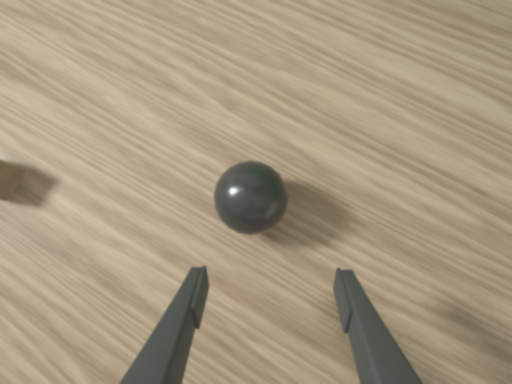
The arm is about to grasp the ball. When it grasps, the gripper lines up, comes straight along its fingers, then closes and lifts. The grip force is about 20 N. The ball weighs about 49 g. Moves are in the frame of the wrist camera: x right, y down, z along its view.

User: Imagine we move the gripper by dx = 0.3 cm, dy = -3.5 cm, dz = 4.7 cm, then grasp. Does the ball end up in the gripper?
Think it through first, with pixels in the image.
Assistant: Open fingertips: (224, 206) and (319, 207)
Their height above the table: 3.0 cm
Way in: a finger hits the ball at (220, 214).
Answer: No.
